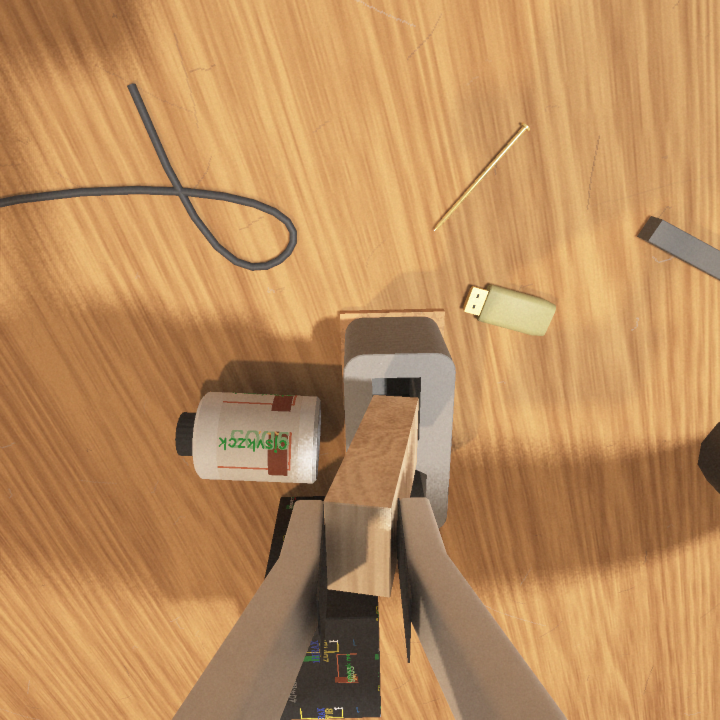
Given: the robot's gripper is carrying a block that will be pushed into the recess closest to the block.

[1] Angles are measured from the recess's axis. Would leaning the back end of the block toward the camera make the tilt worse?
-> Yes
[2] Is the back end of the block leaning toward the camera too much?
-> Yes
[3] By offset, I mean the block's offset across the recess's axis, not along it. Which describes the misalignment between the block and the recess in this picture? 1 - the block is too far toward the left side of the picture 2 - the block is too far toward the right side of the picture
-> 1
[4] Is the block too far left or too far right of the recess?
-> left
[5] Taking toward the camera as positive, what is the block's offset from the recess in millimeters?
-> -1 mm
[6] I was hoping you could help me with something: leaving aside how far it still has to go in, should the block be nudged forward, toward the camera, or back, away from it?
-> forward
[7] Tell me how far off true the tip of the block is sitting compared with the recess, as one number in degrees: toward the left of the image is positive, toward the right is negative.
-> -10.8°
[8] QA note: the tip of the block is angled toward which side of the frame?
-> Right
